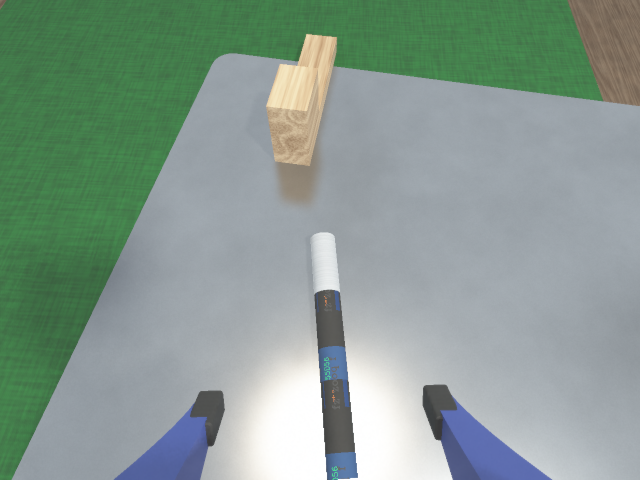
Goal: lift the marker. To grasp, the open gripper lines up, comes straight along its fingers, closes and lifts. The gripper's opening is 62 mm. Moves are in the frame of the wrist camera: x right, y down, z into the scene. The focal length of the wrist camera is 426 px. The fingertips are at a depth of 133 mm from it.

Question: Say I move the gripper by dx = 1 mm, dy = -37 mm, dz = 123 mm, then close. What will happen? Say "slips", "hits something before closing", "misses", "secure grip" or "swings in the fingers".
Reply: misses

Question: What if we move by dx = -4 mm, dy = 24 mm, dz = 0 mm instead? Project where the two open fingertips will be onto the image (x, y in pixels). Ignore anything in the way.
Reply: (213, 475) and (411, 470)

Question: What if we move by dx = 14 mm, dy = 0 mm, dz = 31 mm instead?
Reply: (277, 370) and (438, 366)

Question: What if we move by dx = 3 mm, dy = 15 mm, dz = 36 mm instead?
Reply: (252, 404) and (407, 400)

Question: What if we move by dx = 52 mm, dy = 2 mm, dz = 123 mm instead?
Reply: (357, 326) and (460, 323)
